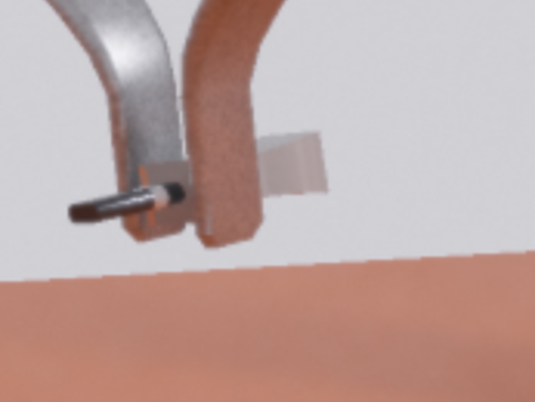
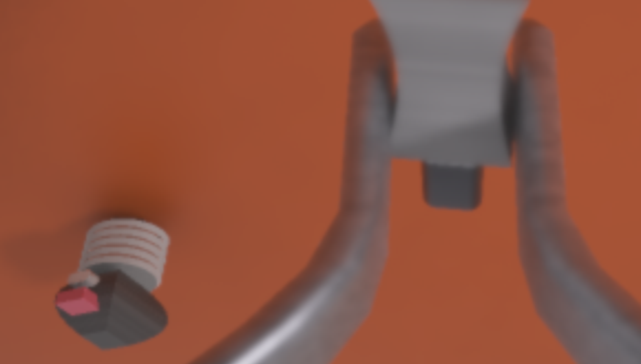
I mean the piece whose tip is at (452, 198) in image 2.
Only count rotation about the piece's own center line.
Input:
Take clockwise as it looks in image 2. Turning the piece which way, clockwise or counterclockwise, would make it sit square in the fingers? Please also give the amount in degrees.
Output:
6° counterclockwise
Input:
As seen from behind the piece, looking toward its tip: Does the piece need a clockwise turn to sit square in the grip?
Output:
No
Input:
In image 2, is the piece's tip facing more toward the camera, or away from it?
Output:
Away
